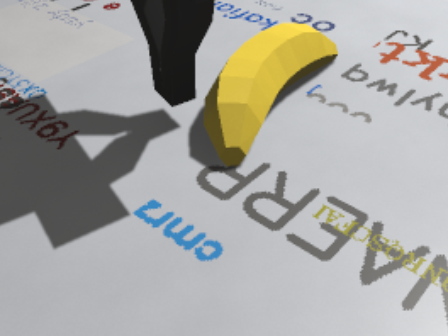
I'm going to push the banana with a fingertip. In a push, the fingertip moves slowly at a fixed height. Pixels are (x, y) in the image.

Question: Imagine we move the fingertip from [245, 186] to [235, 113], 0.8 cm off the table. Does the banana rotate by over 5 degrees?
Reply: Yes.
